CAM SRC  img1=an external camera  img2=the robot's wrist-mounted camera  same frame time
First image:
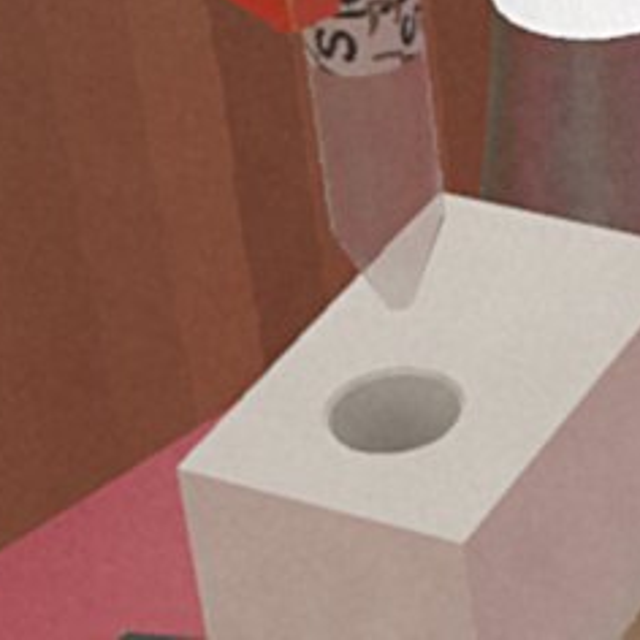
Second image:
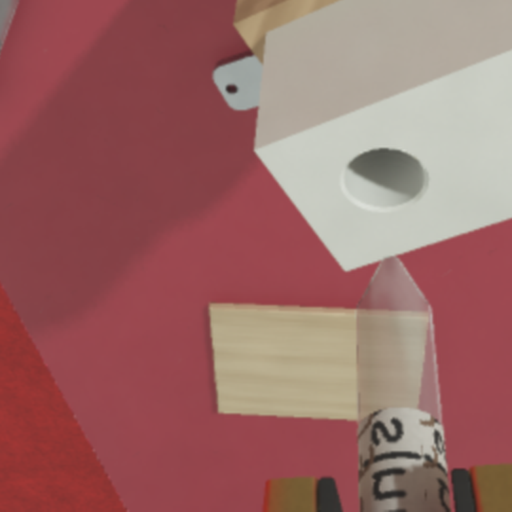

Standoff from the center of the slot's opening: 0.015 m
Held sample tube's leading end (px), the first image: [399, 302]
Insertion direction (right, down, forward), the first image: [0.05, 0.86, 0.50]
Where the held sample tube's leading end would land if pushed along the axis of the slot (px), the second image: [386, 195]
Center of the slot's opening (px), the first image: [394, 409]
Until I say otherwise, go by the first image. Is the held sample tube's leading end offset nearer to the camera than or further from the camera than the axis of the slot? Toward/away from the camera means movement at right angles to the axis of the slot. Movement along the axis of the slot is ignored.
Nearer
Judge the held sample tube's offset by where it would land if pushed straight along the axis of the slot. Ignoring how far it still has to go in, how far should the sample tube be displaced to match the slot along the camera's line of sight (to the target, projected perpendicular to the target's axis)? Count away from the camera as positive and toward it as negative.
+3 mm
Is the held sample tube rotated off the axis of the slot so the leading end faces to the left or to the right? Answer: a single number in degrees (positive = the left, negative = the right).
0
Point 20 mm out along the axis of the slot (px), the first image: [371, 244]
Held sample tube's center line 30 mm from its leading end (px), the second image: [400, 437]
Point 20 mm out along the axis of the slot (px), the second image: [389, 274]
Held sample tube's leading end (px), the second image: [390, 261]
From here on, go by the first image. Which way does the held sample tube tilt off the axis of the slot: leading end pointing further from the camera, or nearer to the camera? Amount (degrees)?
0 degrees
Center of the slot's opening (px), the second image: [384, 180]
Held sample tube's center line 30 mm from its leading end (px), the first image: [364, 39]
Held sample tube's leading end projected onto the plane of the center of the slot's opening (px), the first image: [415, 422]
